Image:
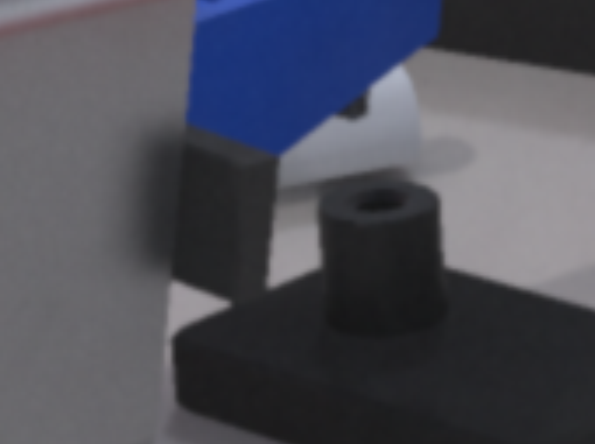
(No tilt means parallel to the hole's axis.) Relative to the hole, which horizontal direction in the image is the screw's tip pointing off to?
Left
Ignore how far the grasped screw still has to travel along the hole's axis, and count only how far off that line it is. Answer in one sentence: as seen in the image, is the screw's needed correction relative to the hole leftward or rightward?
Its needed correction is rightward.
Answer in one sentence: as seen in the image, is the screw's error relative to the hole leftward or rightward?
Its error is leftward.
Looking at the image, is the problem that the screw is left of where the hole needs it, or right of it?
It's left of it.
